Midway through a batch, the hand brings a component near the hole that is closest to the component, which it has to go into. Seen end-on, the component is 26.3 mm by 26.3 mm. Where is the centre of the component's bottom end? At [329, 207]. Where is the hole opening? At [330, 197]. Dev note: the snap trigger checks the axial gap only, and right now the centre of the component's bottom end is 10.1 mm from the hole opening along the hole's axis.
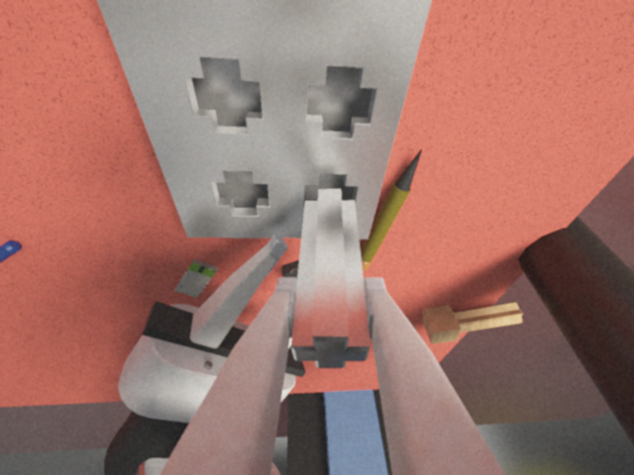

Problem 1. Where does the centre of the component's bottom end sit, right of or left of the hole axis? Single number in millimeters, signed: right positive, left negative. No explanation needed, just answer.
-1
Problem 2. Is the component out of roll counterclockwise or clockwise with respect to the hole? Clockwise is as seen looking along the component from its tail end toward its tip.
Counterclockwise
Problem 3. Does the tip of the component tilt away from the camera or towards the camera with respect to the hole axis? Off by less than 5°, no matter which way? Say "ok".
ok
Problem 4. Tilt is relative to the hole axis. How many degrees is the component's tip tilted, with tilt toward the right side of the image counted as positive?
5°
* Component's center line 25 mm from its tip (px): [330, 240]
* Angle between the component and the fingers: 18°
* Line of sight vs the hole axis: 36°
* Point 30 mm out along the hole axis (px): [335, 233]
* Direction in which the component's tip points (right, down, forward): [0.02, -0.72, 0.70]
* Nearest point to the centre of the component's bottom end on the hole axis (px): [331, 208]
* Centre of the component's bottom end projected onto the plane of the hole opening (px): [328, 196]
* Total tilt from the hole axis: 5°
